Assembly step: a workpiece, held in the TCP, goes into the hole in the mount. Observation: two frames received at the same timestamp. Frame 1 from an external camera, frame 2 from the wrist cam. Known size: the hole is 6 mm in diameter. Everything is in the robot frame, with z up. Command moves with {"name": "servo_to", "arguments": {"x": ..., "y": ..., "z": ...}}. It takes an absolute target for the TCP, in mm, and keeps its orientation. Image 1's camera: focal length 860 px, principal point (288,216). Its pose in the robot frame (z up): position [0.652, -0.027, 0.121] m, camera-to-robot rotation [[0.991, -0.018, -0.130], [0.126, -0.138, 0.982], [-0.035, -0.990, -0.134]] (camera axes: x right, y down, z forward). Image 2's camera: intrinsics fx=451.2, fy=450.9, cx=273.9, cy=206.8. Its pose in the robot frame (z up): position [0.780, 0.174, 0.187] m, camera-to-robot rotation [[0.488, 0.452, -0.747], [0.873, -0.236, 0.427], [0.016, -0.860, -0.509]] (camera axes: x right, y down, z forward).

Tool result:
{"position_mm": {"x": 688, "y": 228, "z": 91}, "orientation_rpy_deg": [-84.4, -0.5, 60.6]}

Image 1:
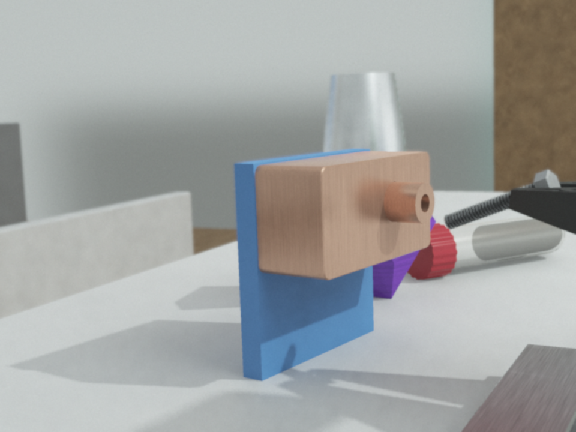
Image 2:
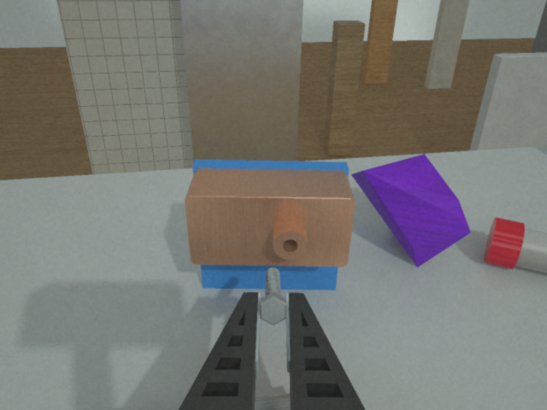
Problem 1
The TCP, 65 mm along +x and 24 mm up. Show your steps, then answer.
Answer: Now at {"x": 688, "y": 228, "z": 91}
Move by {"x": 65, "y": 0, "z": 24}
x: 688 + 65 = 753
y: 228 + 0 = 228
z: 91 + 24 = 115
Answer: {"name": "servo_to", "arguments": {"x": 753, "y": 228, "z": 115}}

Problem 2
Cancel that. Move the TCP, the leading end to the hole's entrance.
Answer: {"name": "servo_to", "arguments": {"x": 681, "y": 239, "z": 96}}
